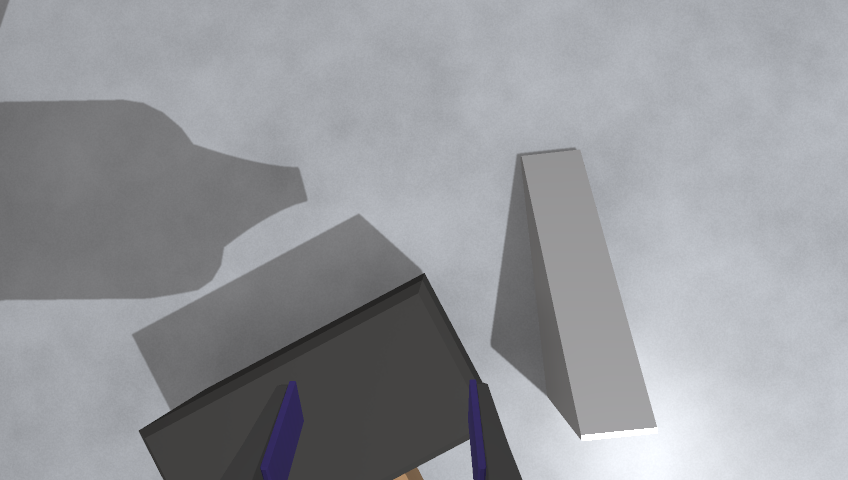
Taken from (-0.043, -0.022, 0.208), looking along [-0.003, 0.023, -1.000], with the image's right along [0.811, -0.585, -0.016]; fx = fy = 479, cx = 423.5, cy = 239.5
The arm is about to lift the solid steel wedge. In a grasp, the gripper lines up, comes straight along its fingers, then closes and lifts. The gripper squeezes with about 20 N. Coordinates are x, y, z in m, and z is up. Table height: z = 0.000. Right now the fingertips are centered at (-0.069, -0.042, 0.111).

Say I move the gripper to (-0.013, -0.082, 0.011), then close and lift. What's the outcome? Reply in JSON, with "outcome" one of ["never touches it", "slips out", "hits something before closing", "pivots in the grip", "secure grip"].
{"outcome": "secure grip"}

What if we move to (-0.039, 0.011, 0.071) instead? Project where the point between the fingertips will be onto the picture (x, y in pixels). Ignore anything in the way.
(374, 146)

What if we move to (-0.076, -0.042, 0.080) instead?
(374, 378)

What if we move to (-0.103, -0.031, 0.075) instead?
(273, 400)
